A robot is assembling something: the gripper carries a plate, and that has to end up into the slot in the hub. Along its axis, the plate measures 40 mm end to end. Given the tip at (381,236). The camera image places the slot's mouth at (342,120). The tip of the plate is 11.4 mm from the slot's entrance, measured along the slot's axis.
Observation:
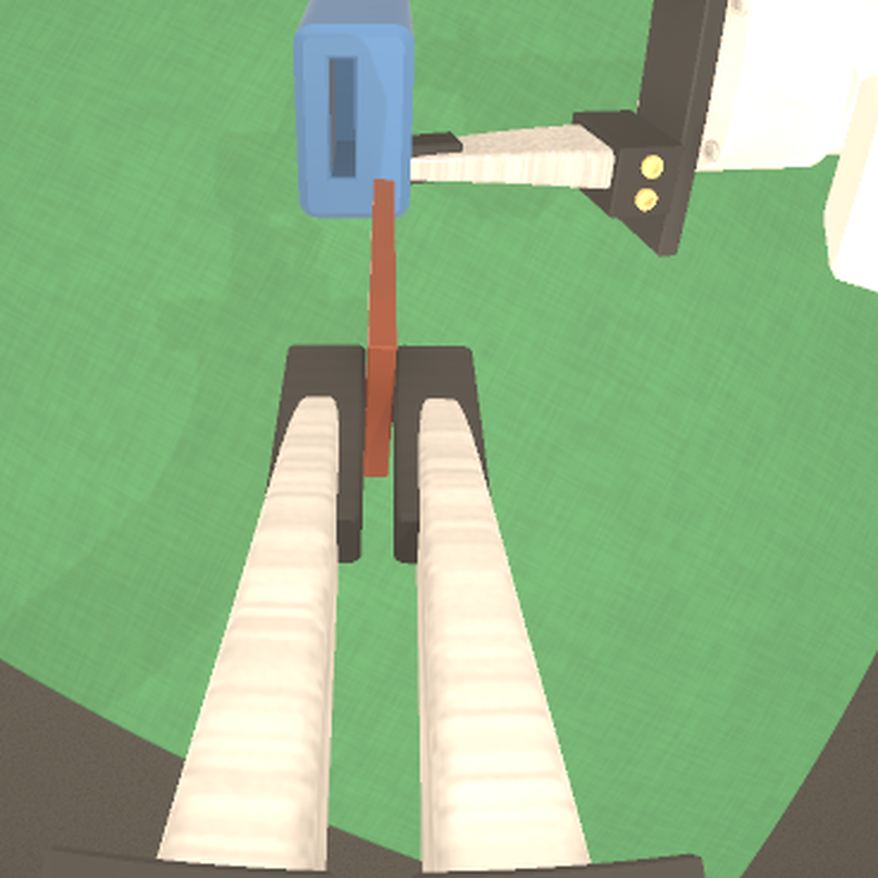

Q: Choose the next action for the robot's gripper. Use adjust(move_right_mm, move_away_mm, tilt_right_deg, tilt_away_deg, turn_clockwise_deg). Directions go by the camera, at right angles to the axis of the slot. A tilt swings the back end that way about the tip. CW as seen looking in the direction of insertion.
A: adjust(-7.0, -13.5, 0, 0, -2)
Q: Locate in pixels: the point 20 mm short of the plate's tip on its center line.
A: (380,312)
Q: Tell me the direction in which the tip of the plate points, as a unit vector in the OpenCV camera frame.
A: [0.01, -0.66, 0.75]
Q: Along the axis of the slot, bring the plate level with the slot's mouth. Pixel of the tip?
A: (381,202)
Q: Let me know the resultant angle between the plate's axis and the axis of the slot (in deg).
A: 0°
